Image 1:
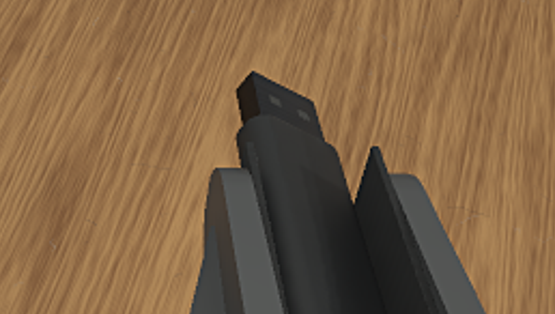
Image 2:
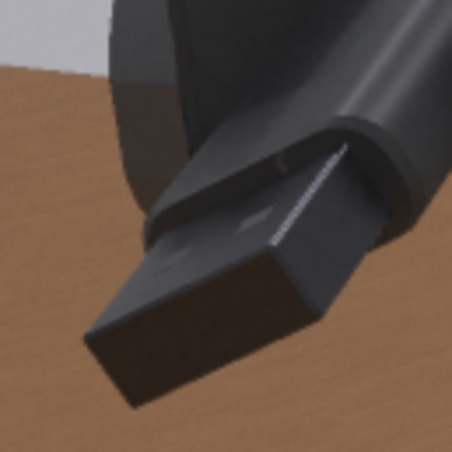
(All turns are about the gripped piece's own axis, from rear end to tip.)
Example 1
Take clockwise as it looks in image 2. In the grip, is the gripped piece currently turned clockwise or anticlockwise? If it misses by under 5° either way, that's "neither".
Anticlockwise
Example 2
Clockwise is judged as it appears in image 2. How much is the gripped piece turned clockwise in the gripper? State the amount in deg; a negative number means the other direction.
-28
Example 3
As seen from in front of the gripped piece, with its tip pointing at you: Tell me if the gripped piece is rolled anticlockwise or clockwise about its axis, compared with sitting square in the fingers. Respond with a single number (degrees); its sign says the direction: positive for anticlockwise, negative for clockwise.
28
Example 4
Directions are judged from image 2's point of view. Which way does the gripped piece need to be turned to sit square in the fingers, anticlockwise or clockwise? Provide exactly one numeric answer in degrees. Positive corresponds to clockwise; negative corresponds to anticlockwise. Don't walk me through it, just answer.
28
